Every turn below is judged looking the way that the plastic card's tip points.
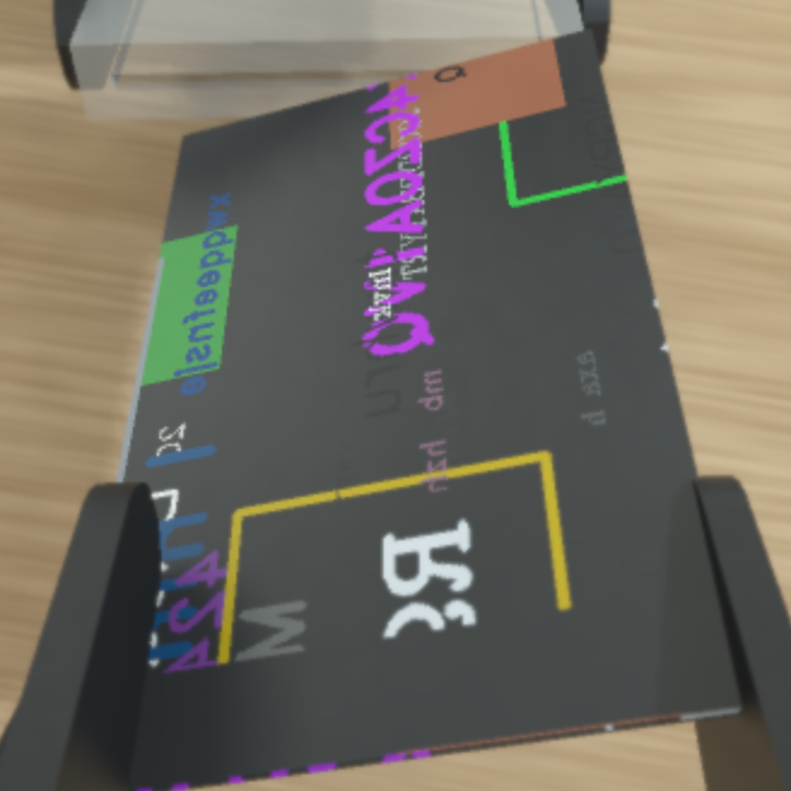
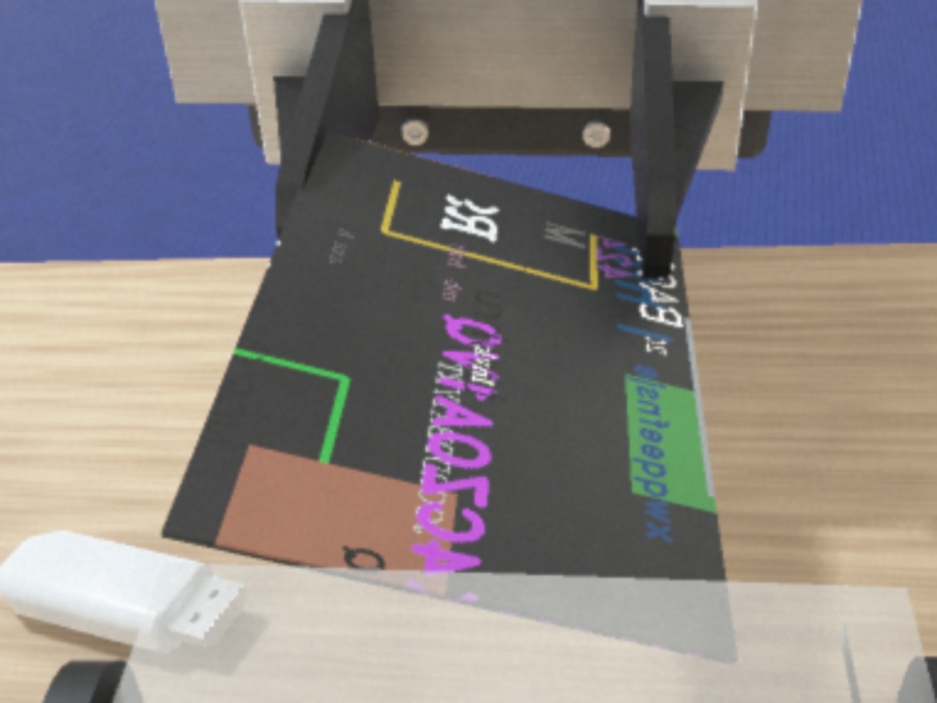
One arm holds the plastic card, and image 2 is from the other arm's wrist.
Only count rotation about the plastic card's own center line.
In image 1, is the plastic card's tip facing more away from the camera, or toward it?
away

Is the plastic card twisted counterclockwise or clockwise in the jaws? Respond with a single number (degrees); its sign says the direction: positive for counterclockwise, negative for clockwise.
16
